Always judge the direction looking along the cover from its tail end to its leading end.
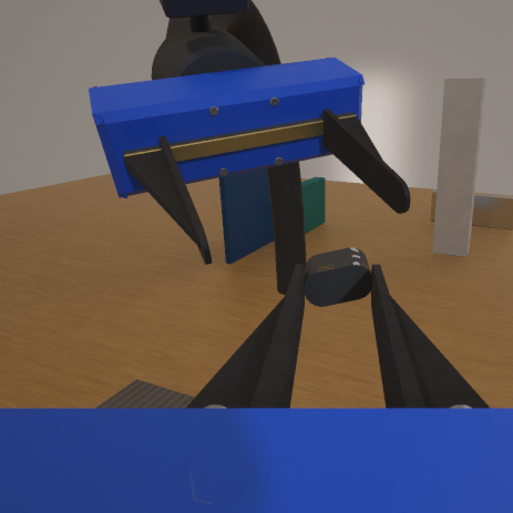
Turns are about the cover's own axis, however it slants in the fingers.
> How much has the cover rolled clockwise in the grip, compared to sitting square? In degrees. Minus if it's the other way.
-12
